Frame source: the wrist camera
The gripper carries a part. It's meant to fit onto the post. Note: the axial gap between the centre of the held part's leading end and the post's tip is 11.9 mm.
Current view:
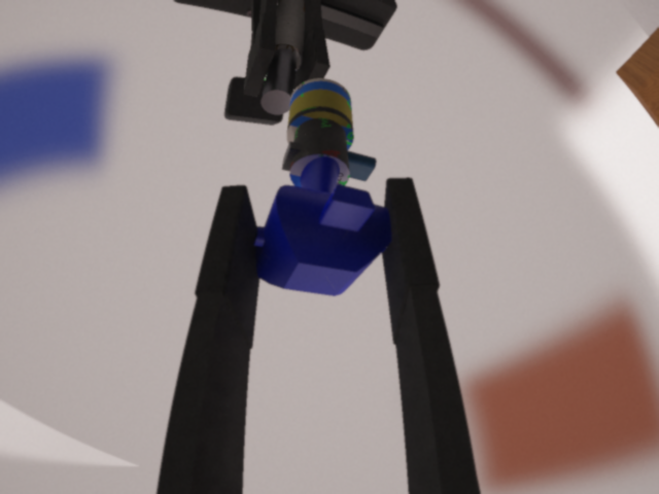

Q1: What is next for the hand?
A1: Move the part 16.6 mm left and 10.8 mm to the far side. Then push it straight on.
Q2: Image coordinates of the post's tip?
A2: [276, 102]
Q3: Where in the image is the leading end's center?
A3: [320, 102]
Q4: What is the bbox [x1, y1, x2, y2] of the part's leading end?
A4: [290, 77, 351, 125]
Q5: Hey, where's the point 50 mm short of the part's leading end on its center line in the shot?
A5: [319, 214]
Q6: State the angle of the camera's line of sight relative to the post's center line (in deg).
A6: 39°
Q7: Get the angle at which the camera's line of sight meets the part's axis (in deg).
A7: 37°
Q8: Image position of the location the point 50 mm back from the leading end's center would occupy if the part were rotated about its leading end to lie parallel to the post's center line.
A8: [320, 216]
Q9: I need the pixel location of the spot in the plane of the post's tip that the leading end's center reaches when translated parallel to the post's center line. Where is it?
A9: [321, 84]
